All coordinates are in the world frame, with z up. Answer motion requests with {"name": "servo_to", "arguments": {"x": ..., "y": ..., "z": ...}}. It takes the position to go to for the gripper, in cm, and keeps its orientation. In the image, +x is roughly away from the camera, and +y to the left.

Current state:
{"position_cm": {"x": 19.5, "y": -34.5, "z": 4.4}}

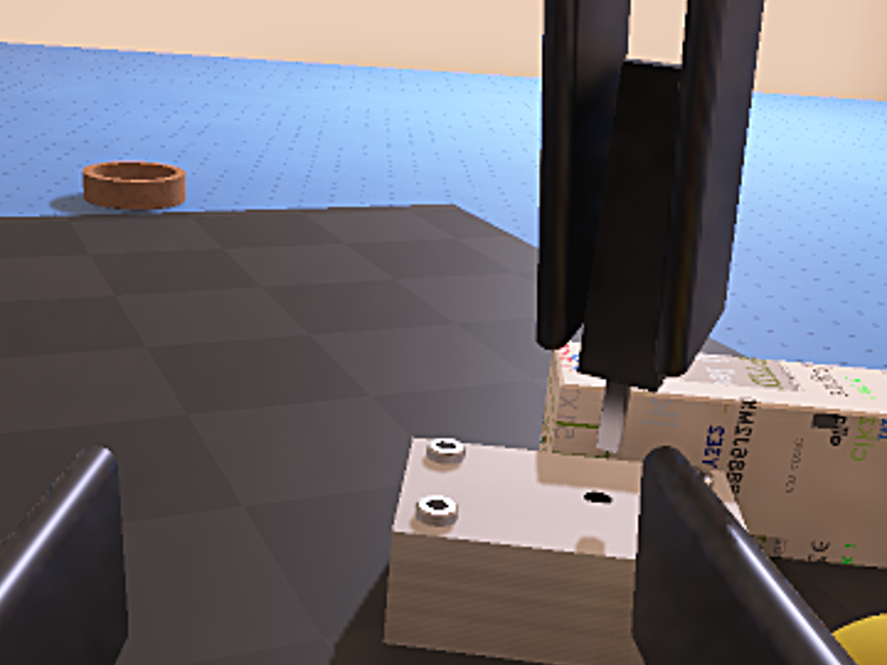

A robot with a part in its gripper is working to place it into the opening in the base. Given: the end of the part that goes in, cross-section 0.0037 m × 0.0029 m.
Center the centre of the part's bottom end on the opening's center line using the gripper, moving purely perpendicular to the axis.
{"name": "servo_to", "arguments": {"x": 19.4, "y": -34.5, "z": 4.4}}

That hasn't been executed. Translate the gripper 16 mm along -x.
{"name": "servo_to", "arguments": {"x": 17.9, "y": -34.5, "z": 4.4}}
